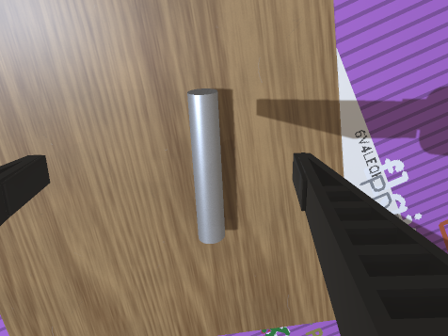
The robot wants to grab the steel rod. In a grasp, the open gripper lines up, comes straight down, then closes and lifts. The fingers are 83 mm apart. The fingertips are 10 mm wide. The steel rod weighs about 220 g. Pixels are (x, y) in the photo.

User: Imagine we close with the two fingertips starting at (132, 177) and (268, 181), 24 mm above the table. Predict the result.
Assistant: The fingers miss it, and close on air.
